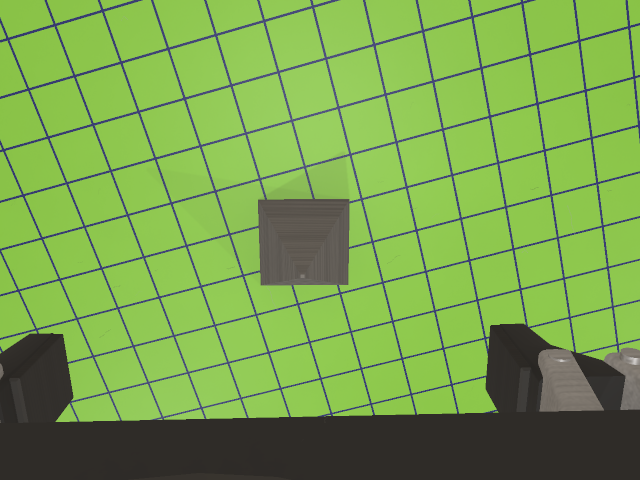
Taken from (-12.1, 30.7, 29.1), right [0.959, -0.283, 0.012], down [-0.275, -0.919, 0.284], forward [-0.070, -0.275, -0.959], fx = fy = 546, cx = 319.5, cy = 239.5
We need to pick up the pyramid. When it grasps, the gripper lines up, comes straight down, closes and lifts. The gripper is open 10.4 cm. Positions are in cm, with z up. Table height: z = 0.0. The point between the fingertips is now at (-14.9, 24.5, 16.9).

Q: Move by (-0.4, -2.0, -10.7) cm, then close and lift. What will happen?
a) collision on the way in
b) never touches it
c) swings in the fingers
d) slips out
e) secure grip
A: b

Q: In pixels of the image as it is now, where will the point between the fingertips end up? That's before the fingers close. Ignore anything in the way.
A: (298, 283)

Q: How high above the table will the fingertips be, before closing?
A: 6.2 cm

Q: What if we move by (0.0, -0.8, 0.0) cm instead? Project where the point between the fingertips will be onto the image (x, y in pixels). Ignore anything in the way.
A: (288, 389)
